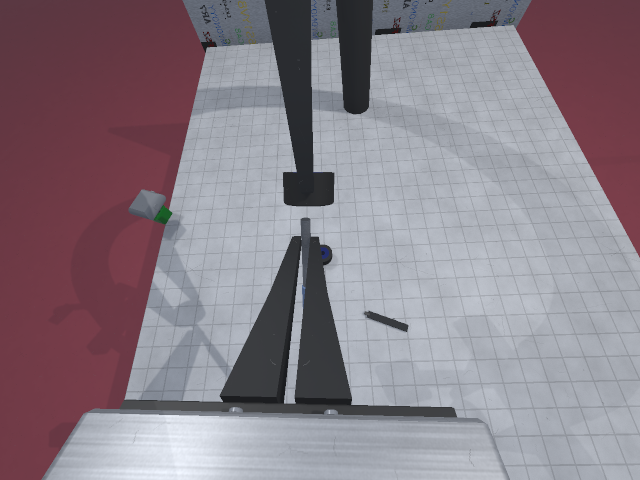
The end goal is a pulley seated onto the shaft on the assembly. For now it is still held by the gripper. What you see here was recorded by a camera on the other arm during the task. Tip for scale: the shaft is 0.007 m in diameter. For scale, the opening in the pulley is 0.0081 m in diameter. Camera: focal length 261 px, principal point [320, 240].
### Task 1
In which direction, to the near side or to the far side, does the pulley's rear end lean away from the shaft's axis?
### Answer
Far side
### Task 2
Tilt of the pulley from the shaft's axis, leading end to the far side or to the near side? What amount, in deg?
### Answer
10° to the near side
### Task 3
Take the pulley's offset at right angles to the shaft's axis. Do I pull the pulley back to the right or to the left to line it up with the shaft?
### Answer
left
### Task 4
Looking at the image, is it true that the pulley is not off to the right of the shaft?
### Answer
No
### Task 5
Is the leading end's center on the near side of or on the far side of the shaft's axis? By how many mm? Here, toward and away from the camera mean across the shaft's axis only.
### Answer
0.2 mm to the near side
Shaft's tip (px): [305, 219]
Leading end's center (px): [308, 203]
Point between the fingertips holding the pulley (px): [307, 184]
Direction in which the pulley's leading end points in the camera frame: [0.00, 0.96, 0.27]
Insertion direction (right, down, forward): [0.00, 0.90, 0.44]
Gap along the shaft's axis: 11.8 mm
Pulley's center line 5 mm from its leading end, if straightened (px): [308, 196]
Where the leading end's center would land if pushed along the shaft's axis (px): [309, 219]
